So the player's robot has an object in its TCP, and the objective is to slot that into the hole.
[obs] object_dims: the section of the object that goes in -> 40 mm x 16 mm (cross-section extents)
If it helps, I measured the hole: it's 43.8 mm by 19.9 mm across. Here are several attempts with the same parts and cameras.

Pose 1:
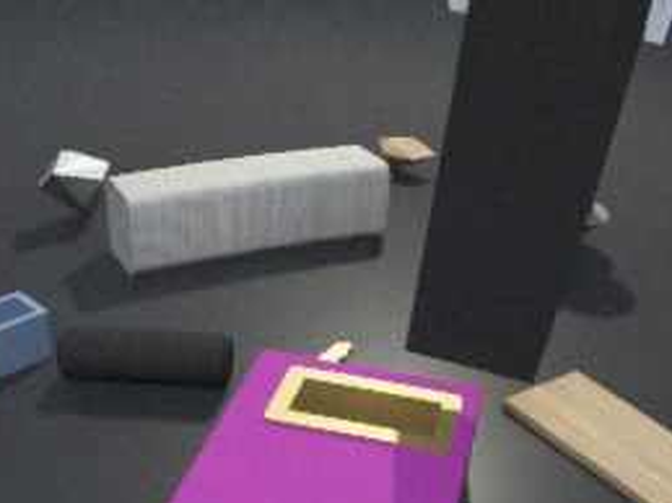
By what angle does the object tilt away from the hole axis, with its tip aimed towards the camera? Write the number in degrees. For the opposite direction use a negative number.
-11.2
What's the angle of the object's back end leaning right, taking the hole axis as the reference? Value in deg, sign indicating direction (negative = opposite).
+3.6
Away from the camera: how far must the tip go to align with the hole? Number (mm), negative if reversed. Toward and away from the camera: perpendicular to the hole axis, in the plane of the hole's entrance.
-17
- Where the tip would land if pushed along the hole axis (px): (466, 390)

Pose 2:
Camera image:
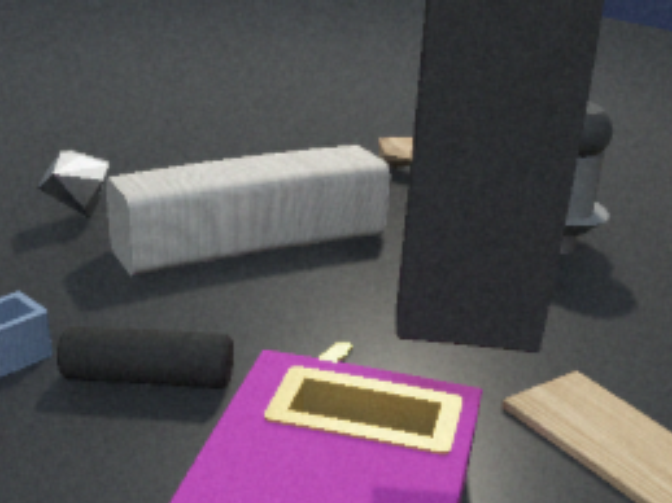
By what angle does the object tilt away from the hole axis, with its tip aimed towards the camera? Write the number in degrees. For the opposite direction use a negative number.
0.0
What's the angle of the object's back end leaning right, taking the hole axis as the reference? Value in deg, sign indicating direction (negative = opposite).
+0.2
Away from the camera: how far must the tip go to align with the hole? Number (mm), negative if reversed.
+1
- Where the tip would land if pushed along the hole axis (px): (452, 418)

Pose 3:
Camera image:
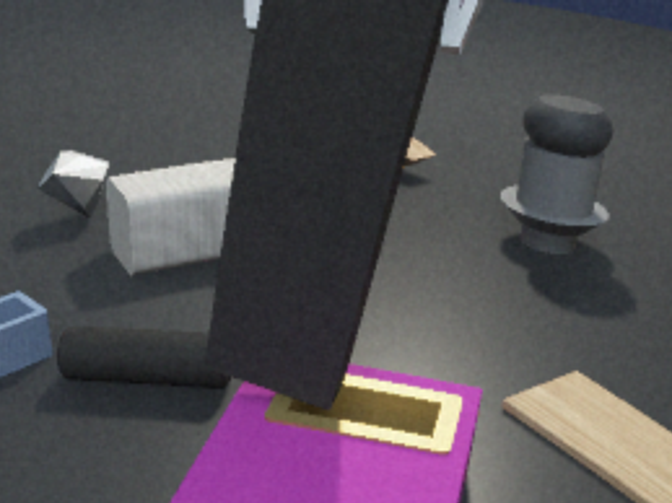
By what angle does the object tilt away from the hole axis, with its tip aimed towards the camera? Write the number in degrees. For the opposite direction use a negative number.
-7.3
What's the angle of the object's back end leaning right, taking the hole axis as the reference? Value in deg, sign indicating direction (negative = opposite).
+8.5
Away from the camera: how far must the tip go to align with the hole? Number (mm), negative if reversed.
-6
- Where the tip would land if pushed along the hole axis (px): (274, 389)

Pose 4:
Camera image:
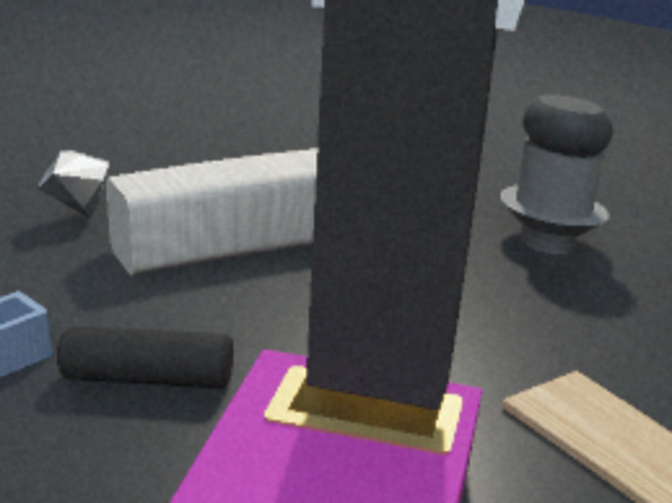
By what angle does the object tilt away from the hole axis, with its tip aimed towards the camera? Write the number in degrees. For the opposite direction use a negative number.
+0.7
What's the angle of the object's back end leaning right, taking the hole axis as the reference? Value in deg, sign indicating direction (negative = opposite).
+0.3
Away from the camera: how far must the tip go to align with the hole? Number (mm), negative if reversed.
+1
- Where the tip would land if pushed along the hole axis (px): (375, 408)
